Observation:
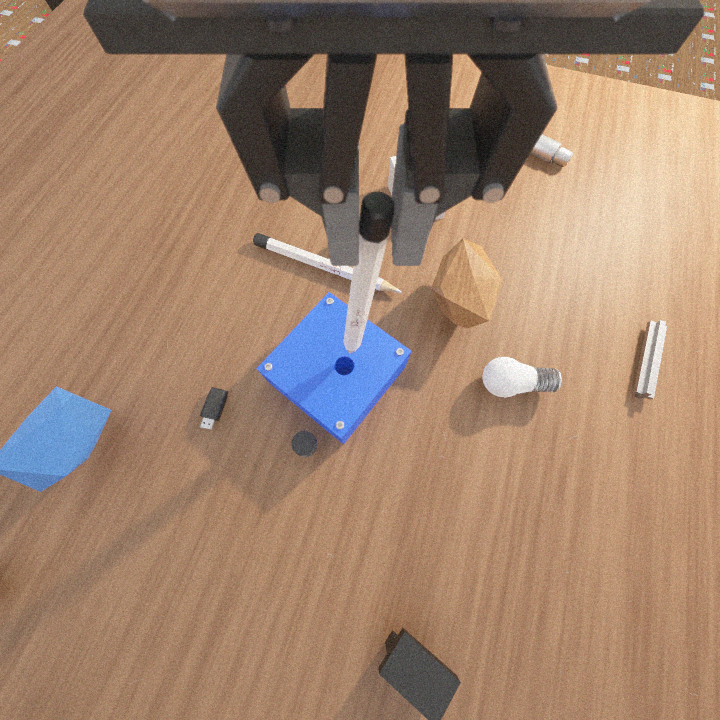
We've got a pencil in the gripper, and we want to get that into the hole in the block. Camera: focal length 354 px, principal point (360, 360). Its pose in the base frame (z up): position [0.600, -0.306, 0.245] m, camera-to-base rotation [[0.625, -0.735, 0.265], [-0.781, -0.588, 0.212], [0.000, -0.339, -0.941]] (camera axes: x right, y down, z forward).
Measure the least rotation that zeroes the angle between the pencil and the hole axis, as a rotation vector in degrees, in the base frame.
[-4, -3, 0]
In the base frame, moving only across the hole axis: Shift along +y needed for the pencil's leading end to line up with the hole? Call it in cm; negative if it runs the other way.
-0.17
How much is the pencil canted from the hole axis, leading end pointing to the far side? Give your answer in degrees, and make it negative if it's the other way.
1
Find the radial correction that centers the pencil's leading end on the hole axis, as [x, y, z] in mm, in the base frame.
[-8.2, -1.7, 0.0]
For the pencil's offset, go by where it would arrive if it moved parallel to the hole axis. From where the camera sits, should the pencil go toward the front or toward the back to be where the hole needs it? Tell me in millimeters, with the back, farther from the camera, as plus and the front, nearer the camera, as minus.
-7.0 mm
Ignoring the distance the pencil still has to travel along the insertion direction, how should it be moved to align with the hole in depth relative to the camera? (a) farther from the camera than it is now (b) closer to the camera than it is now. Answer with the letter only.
b
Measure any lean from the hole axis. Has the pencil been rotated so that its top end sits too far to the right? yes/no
yes
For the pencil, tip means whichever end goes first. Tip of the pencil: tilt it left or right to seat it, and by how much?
Right by 5°
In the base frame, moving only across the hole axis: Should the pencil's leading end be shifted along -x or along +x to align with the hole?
-x
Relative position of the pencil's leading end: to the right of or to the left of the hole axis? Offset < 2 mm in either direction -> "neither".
right
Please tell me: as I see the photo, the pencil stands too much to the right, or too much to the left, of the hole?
Too much to the right
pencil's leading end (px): (350, 353)
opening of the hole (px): (344, 365)
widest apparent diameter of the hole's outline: 20 px
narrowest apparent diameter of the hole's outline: 19 px
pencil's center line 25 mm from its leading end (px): (353, 337)
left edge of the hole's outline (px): (334, 366)
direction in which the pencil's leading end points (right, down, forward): [-0.09, 0.34, 0.94]
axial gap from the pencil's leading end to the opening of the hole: 0.26 cm
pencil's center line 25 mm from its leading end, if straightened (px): (349, 337)
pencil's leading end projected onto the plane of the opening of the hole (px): (350, 354)
